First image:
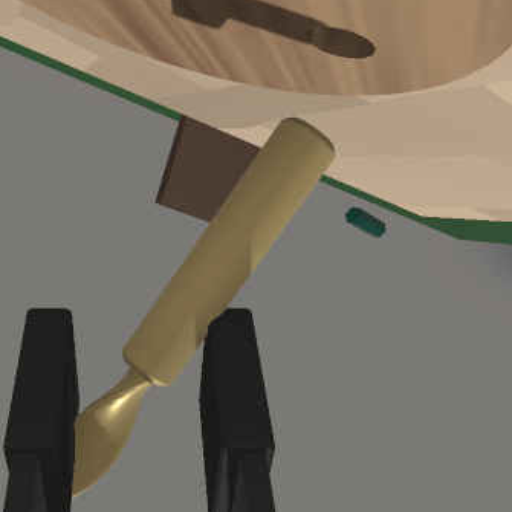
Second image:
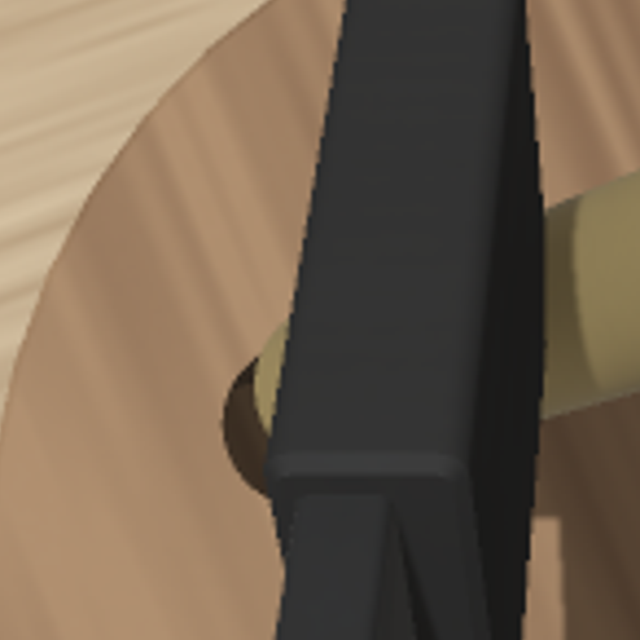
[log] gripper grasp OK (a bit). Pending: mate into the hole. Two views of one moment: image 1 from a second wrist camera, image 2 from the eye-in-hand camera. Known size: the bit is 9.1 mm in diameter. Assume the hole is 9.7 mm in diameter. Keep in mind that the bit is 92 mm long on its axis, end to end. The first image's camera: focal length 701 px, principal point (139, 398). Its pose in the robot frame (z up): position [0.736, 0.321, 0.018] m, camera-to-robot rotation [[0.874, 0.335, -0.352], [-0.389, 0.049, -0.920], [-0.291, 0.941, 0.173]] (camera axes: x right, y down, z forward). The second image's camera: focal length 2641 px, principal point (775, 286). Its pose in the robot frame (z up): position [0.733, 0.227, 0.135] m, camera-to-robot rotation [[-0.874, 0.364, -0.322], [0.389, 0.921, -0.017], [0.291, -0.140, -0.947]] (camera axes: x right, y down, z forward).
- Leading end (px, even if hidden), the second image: (327, 393)
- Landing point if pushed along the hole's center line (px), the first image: (341, 45)
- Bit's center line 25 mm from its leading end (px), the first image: (206, 282)
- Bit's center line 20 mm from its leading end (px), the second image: (508, 328)

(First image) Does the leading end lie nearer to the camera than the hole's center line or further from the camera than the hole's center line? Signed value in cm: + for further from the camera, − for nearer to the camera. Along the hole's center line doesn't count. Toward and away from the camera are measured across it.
0.1
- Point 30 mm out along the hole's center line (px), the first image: (268, 259)
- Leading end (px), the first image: (312, 133)
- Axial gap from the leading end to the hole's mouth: 1.2 cm

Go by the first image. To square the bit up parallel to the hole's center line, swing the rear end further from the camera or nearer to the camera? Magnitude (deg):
1 degree nearer
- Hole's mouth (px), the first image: (339, 43)
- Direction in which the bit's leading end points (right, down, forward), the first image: [0.57, -0.80, -0.21]
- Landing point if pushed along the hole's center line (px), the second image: (300, 414)

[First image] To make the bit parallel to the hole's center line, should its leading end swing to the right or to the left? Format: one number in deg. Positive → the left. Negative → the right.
18

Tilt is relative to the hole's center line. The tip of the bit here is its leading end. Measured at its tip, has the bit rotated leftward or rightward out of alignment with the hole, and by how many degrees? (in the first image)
Rightward, 18°
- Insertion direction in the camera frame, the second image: [-0.29, 0.14, 0.95]
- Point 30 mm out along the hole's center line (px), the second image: (385, 365)
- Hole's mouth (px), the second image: (306, 423)
